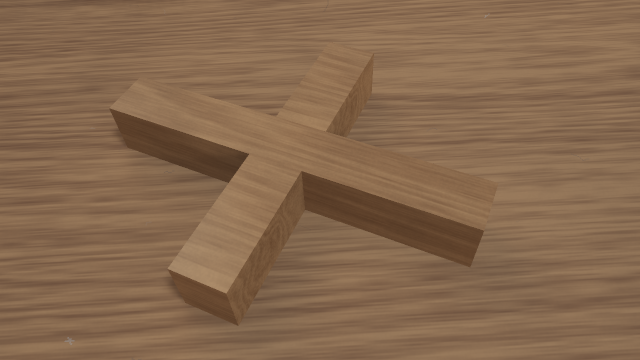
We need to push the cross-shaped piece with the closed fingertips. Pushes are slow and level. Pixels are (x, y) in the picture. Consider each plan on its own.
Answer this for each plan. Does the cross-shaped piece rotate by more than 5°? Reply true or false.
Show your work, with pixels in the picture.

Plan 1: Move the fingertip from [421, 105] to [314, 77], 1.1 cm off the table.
Center of mass: [290, 163]
Looking along the push, its line passes 5.0 cm right of the center of mass.
Pushing on the right turns it counterclockwise.
Answer: true

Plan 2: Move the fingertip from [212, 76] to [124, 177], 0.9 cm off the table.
Center of mass: [290, 163]
Looking along the push, its line passes 5.8 cm right of the center of mass.
Pushing on the right turns it counterclockwise.
Answer: true

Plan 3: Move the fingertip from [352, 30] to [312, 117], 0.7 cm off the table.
Center of mass: [290, 163]
Looking along the push, its line passes 0.1 cm right of the center of mass.
That leaves almost no lever to turn it.
Answer: false

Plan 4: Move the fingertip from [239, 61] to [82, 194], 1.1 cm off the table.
Center of mass: [290, 163]
Looking along the push, its line passes 5.7 cm right of the center of mass.
Pushing on the right turns it counterclockwise.
Answer: true

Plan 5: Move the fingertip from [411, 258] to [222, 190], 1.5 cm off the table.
Center of mass: [290, 163]
Looking along the push, its line passes 2.4 cm left of the center of mass.
Pushing on the left turns it clockwise.
Answer: true
